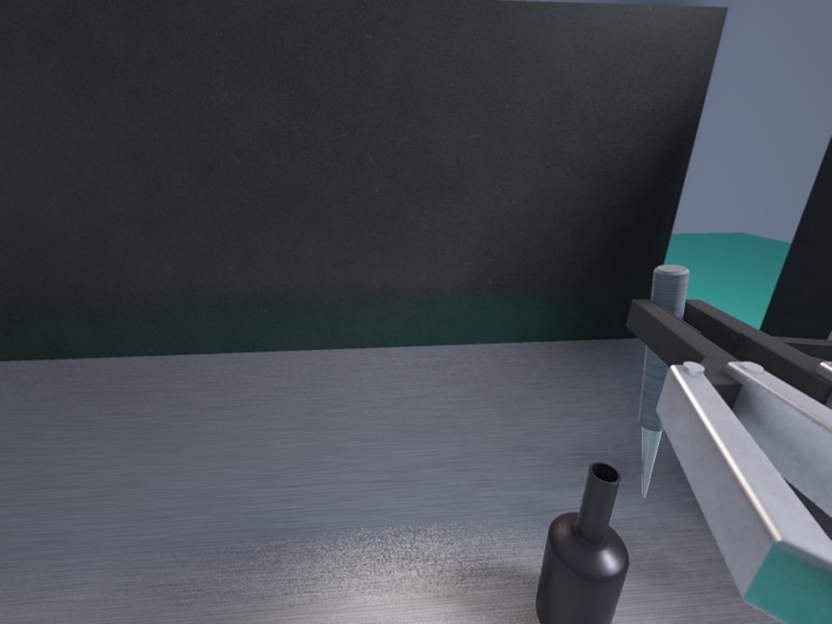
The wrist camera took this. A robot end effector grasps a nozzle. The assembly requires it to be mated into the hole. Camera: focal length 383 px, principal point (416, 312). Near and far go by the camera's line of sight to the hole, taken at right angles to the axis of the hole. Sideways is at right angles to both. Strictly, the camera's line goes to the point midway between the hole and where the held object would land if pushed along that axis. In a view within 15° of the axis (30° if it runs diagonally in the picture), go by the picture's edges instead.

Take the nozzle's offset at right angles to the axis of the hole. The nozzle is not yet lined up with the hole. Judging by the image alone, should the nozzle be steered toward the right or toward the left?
Toward the left

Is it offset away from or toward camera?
Toward

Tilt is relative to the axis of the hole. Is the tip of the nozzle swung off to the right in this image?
Yes.

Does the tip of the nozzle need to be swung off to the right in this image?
No.

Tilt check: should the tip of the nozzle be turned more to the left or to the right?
left
